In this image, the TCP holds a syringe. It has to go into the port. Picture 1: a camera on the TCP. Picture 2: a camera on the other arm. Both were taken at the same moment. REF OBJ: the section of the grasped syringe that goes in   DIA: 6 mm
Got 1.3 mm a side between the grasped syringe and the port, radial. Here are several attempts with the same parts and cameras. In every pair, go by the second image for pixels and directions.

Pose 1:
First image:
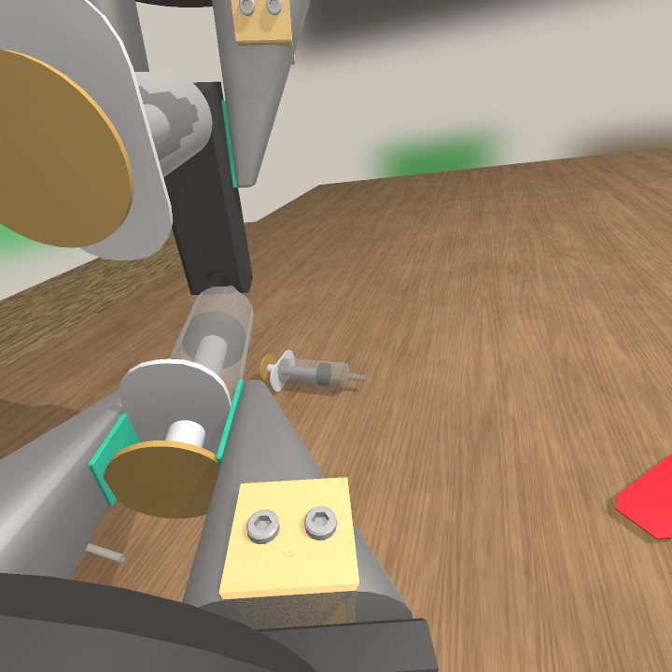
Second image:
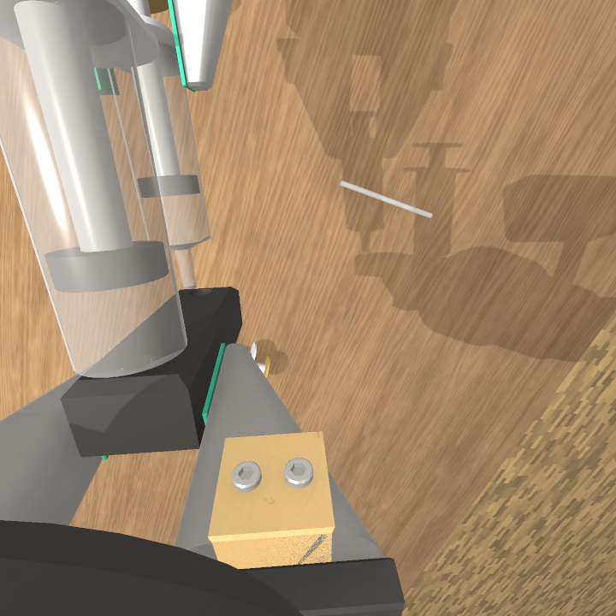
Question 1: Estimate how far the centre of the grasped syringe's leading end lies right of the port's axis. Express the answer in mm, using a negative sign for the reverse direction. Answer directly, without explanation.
-3.5
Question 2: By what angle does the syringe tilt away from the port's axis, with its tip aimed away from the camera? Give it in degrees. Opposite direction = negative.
0
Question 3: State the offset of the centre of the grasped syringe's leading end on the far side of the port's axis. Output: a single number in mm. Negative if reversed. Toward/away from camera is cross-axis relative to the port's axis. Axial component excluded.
+6.3
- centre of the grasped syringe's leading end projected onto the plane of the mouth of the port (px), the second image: (190, 289)
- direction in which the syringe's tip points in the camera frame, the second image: [0.07, 0.93, 0.36]
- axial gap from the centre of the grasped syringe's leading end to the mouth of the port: 0.8 mm

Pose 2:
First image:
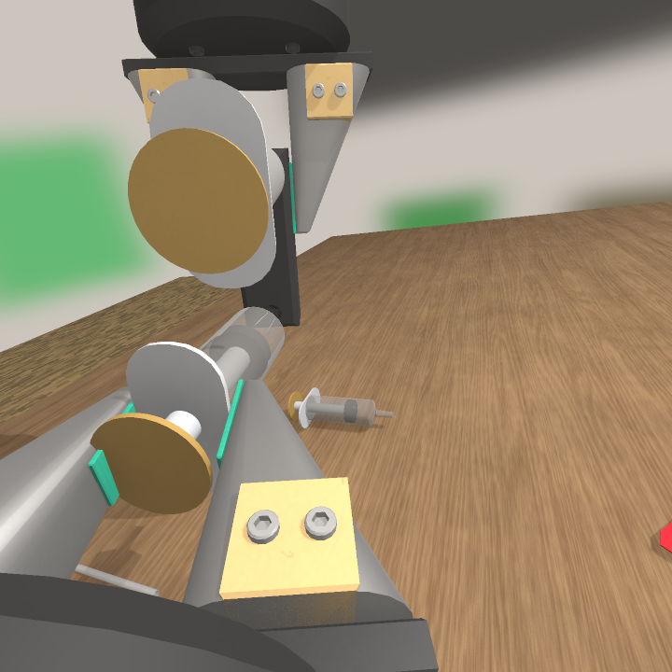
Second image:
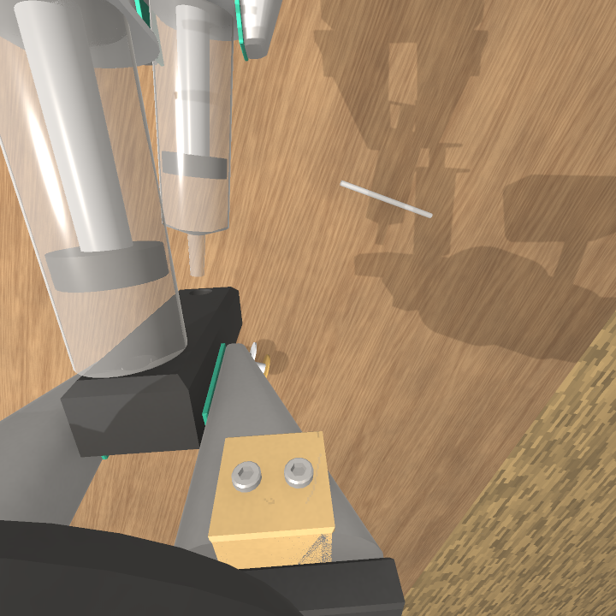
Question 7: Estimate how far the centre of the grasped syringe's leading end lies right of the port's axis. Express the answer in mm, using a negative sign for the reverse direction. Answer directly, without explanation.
-0.3
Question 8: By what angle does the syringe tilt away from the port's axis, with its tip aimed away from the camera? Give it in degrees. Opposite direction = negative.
+7
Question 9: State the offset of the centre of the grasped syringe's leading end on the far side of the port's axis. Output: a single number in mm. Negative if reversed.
-1.3
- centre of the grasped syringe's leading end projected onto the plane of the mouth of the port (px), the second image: (200, 292)
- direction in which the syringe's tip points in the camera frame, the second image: [-0.11, 0.90, 0.41]
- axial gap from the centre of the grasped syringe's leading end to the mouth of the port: 7.0 mm

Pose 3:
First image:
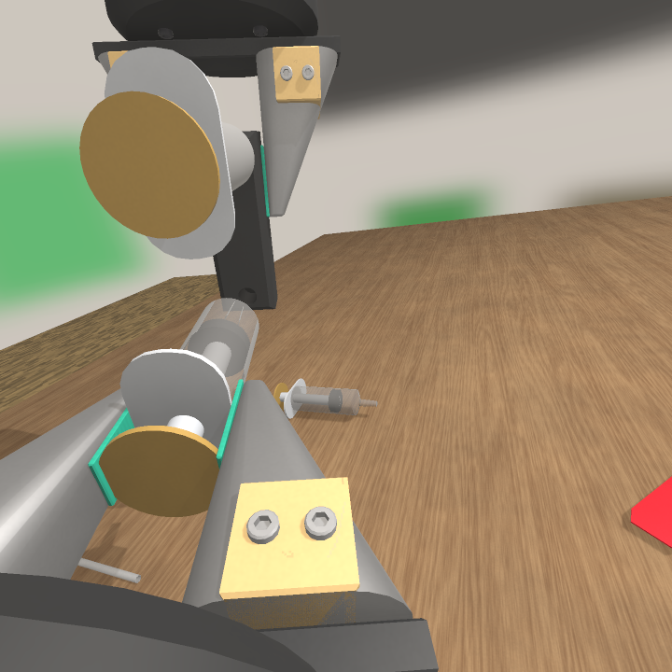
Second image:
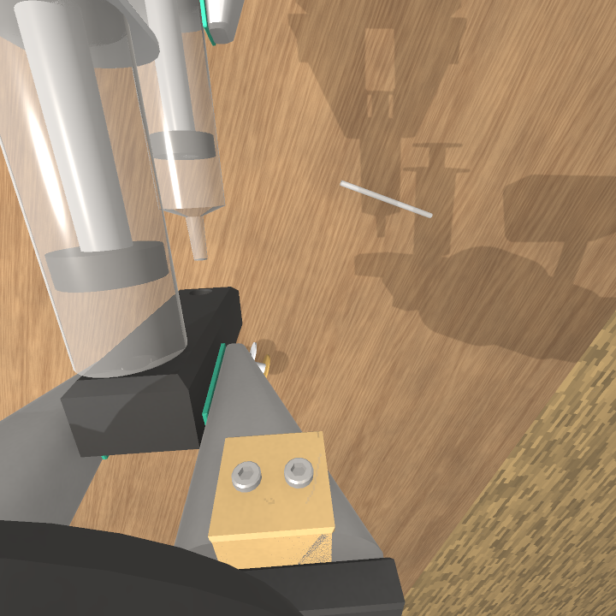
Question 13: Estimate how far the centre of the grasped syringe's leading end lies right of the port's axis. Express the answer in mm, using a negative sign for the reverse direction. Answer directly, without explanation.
+1.9
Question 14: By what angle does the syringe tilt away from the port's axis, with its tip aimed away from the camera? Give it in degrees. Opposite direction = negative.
0
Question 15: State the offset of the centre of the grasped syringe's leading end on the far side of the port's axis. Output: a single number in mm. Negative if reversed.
-1.2
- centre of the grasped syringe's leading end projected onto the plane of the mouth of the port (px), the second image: (206, 292)
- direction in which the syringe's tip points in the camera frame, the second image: [0.05, 0.94, 0.34]
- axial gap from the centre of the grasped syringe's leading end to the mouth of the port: 12.4 mm
